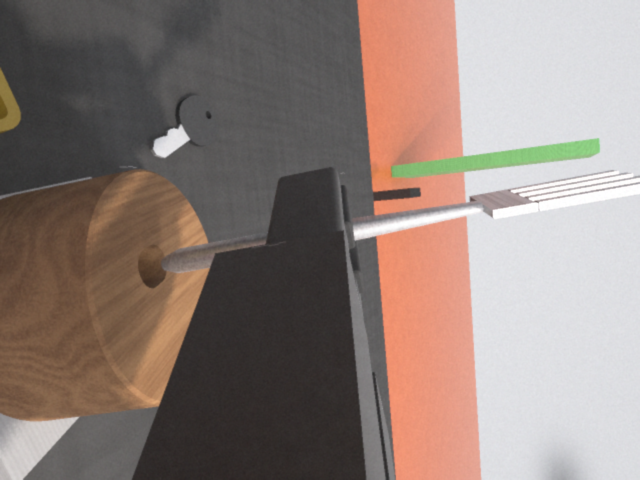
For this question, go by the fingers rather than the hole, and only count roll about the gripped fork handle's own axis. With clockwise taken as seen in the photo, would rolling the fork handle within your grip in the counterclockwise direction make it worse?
No
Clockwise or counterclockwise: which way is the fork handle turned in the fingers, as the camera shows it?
clockwise
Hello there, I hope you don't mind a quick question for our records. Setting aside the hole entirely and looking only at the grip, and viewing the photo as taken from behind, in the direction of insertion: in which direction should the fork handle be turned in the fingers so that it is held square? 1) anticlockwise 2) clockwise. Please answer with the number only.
1
